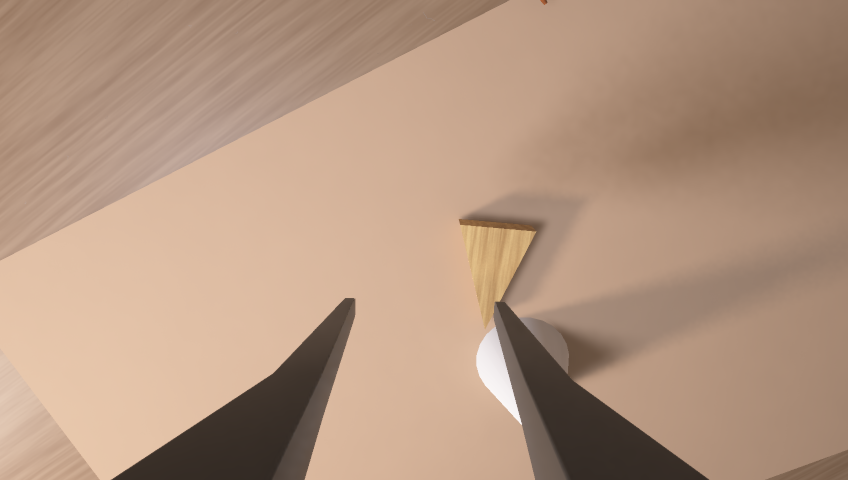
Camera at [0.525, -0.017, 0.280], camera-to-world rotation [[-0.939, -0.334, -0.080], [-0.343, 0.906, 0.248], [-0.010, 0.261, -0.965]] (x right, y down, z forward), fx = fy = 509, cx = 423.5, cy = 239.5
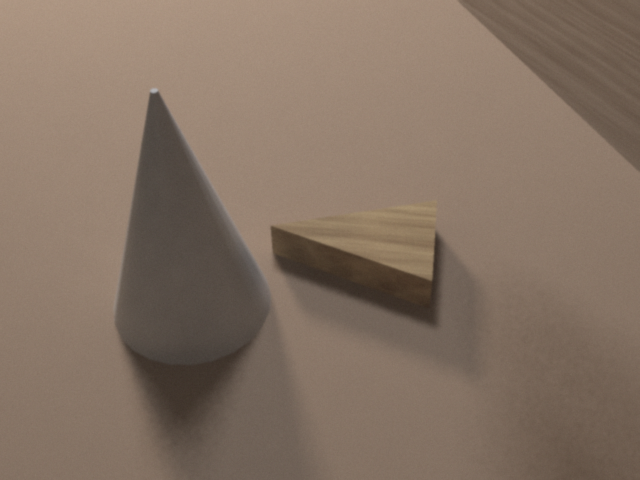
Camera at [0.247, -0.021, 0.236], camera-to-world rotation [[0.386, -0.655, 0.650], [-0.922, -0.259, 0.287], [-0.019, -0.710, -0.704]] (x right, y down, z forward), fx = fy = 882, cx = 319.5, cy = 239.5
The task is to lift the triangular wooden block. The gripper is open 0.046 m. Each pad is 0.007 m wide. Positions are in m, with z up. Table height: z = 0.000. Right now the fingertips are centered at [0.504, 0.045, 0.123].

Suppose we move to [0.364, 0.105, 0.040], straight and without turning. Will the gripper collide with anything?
Yes.
